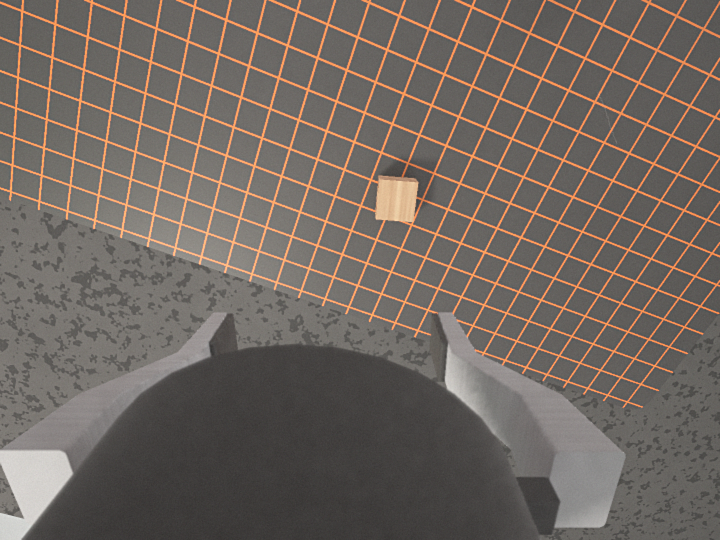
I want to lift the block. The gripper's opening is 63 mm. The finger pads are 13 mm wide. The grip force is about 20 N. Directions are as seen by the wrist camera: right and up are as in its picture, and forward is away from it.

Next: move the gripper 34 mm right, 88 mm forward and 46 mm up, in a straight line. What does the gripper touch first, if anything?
Nothing

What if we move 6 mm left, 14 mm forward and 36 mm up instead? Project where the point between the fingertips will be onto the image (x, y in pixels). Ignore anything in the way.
(318, 223)

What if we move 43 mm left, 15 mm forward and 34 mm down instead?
(216, 419)

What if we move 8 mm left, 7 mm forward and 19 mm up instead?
(312, 271)

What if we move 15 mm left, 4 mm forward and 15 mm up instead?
(287, 285)

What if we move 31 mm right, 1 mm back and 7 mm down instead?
(430, 353)

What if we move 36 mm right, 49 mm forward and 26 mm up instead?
(420, 255)

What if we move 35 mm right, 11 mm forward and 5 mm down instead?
(433, 341)

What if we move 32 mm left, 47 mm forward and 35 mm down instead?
(265, 395)
